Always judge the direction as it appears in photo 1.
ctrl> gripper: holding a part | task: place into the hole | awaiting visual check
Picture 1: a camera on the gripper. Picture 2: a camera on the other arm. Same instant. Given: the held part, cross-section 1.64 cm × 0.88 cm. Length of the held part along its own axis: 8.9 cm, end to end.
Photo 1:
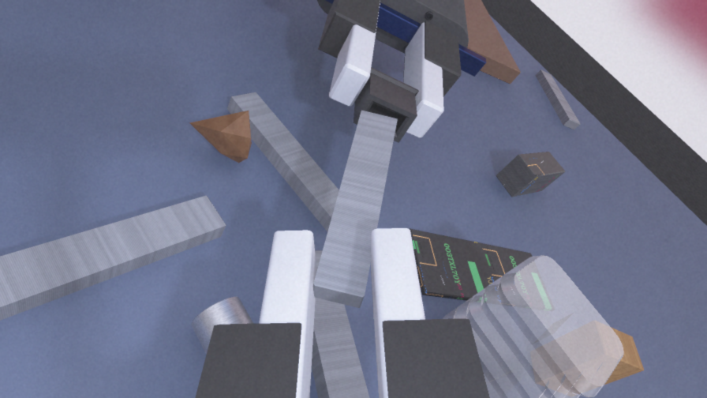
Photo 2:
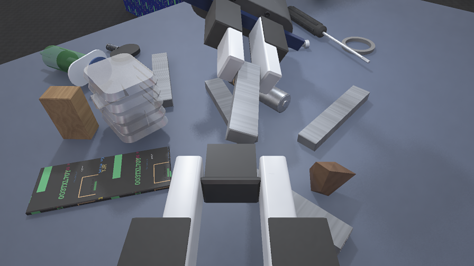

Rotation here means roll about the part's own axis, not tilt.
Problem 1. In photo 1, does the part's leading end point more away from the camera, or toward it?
Away
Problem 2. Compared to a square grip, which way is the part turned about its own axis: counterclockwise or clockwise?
Clockwise
